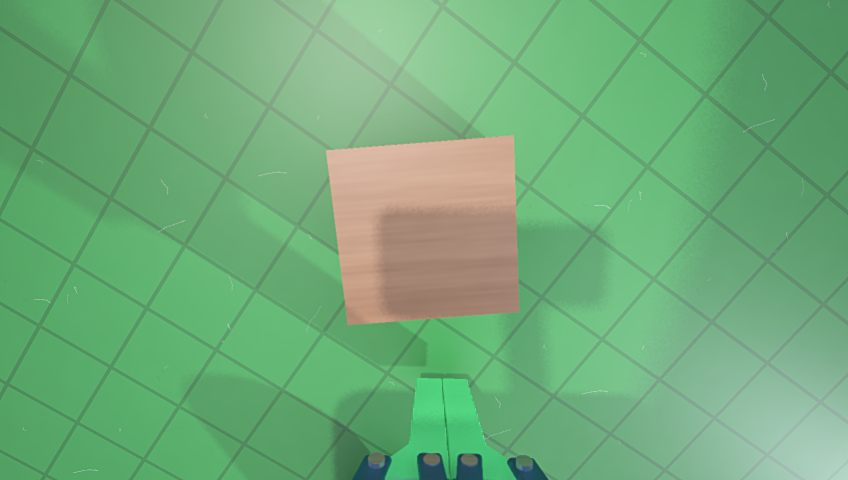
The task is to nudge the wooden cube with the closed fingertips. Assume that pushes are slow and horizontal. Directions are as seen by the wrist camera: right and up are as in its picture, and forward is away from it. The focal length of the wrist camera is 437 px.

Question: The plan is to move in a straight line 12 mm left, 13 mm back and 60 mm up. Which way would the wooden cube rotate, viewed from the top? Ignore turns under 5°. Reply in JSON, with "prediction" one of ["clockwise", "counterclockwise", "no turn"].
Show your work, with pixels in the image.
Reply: The push goes from (441, 391) to (408, 234).
In the image, it goes mostly up.
The center of mass is at (425, 219). Projected to the push's height, it's at (425, 211).
The push's line passes left of the center of mass.
Pushing up, left of the center of mass, turns it clockwise.
Answer: {"prediction": "clockwise"}
